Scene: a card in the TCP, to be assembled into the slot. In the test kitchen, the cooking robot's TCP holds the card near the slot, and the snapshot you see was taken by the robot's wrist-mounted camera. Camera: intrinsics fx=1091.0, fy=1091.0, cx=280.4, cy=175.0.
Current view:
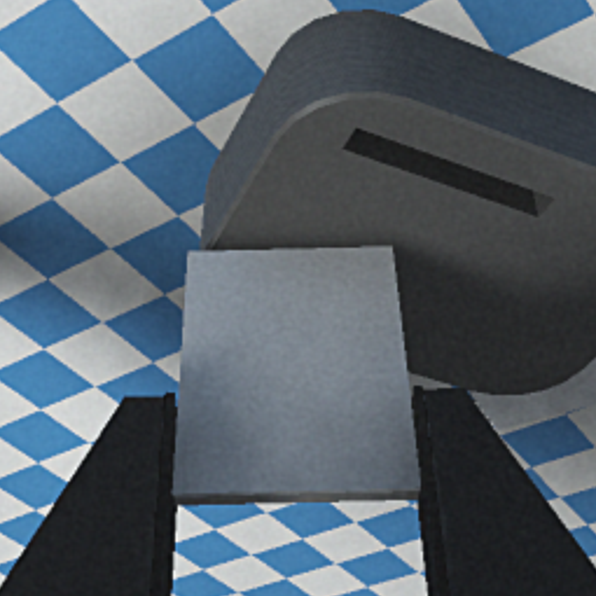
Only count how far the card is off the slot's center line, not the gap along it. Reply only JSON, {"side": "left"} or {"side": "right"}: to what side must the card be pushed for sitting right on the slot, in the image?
{"side": "right"}
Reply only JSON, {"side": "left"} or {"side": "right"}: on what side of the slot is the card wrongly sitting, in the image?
{"side": "left"}
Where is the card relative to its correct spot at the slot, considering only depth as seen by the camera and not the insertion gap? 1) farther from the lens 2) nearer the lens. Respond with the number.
1
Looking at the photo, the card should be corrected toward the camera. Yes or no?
Yes
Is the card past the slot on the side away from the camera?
Yes
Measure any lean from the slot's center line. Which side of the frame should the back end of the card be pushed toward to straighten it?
Left
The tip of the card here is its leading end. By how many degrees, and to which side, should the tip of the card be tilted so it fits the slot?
2° to the right
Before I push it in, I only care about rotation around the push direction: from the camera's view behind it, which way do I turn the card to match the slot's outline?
Clockwise
